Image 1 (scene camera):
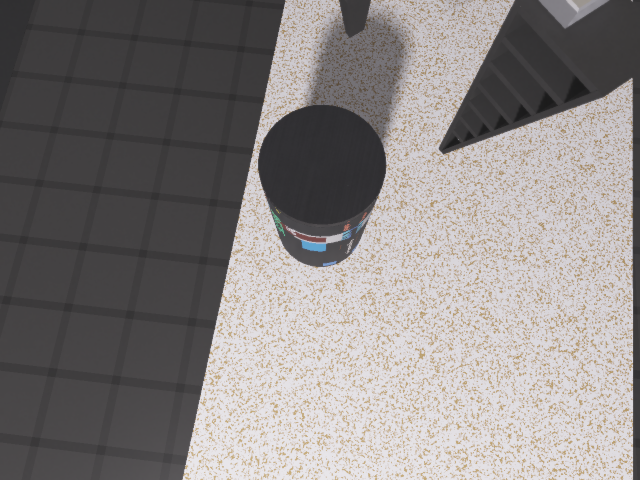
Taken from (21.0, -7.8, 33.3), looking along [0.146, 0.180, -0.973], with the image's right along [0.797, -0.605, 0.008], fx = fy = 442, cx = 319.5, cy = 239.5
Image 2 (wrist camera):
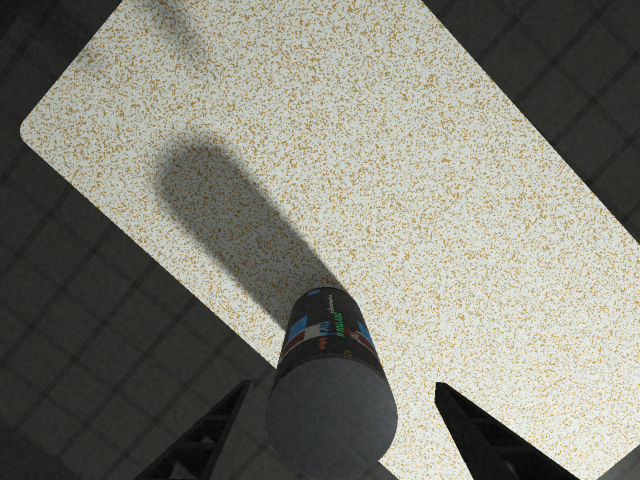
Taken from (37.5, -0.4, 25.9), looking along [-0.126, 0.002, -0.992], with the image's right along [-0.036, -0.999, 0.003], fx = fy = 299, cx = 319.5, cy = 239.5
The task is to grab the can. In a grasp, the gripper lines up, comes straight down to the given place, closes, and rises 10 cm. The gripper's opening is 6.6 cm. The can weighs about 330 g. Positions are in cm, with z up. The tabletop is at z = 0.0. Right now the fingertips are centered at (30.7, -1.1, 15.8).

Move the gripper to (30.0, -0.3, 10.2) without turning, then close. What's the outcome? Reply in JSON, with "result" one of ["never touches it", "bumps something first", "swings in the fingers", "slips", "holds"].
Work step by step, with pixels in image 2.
Open fingertips: (261, 337) and (381, 339)
Their height above the table: 10.2 cm
Way in: clear.
The fingers overlap it by 2.0 cm from their tips.
They meet a corner or a slope.
That's too steep for friction to hold.
Answer: {"result": "slips"}
